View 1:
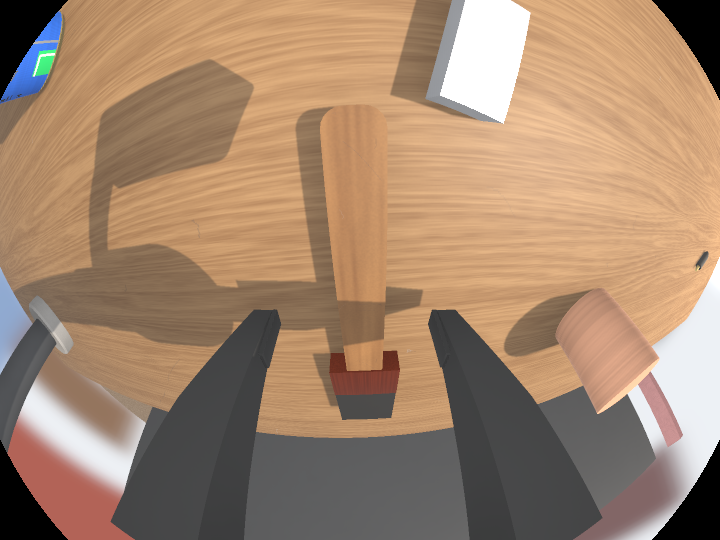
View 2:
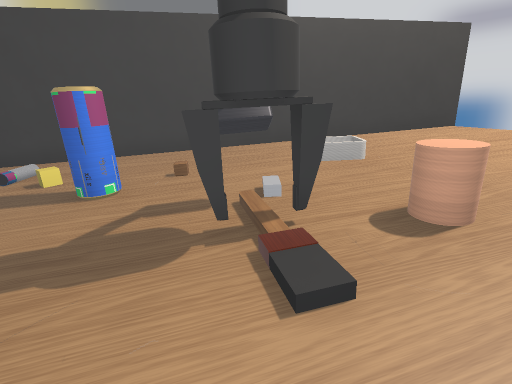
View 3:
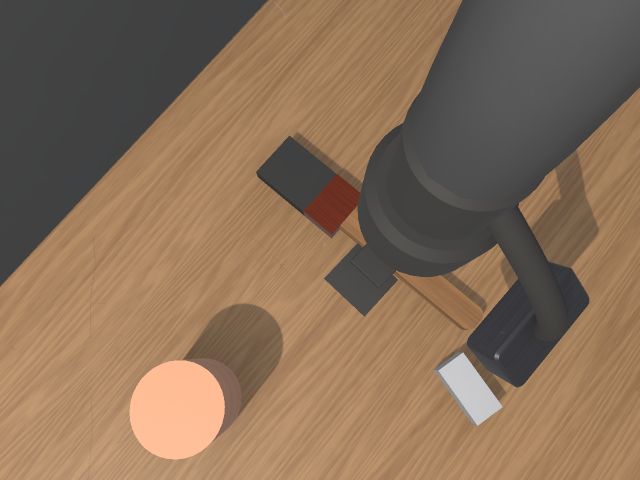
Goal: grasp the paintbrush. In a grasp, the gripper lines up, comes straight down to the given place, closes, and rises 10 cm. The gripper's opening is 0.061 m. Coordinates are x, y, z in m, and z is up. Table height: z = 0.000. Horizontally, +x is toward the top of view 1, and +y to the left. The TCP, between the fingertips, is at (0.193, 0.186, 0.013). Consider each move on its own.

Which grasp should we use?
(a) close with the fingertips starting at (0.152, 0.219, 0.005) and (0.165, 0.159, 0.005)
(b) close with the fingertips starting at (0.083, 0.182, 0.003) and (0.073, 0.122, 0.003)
(a)

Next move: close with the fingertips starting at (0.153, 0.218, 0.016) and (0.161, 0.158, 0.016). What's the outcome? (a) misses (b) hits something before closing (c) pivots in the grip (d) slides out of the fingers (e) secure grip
a

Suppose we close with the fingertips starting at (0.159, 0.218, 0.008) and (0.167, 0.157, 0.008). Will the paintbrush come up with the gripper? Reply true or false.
true

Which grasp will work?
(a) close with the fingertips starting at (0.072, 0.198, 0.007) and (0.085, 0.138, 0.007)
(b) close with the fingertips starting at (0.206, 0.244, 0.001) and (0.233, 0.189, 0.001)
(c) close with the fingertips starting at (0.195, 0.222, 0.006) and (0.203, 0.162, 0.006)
(c)

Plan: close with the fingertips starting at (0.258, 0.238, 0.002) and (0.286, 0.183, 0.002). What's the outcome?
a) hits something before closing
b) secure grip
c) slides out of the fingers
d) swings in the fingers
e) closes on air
e

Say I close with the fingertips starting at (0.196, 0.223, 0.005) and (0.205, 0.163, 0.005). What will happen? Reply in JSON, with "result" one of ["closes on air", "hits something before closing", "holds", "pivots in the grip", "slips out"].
{"result": "holds"}

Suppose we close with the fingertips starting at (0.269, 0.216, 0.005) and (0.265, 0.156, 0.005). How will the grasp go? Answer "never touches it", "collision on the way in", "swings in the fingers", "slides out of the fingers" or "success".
collision on the way in
